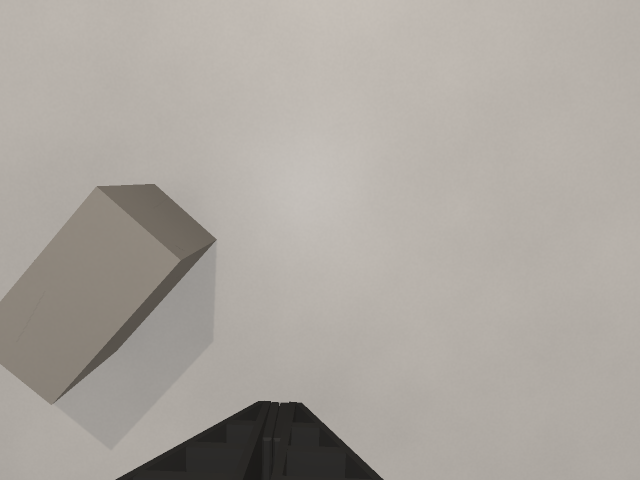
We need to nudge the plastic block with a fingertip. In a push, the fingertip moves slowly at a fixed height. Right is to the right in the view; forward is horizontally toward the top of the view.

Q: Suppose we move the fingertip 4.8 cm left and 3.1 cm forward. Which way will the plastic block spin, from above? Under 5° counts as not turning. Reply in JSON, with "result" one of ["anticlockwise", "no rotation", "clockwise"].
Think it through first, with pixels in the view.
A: The push goes from (279, 430) to (87, 317).
In the view, it goes mostly left.
The center of mass is at (108, 283). Projected to the push's height, it's at (116, 279).
The push's line passes below the center of mass.
Pushing left, below the center of mass, turns it clockwise.
Answer: {"result": "clockwise"}
